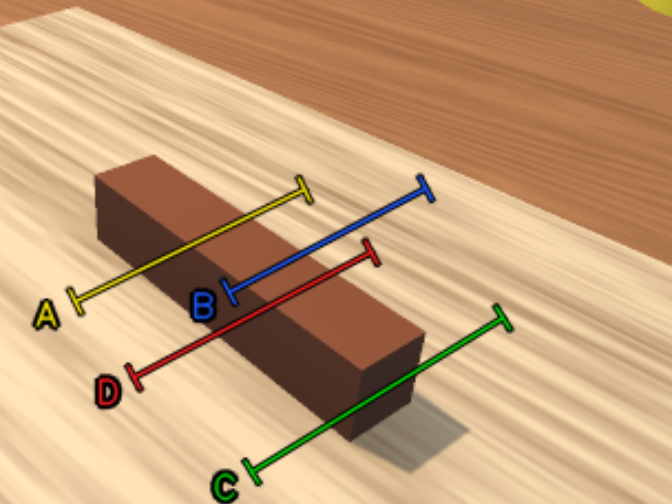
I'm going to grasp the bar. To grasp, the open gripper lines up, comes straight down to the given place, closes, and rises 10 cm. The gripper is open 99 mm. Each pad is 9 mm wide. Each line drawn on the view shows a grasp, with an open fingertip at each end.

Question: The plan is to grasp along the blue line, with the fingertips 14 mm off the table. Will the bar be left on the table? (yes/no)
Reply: yes
